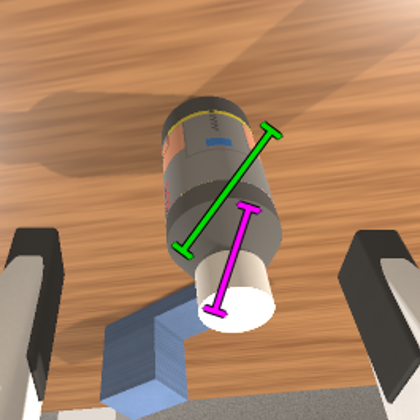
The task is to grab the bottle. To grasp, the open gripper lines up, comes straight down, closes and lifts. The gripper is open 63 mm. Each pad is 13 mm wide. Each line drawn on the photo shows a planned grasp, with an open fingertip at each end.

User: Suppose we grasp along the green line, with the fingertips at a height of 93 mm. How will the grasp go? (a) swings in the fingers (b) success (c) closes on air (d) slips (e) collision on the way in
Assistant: e
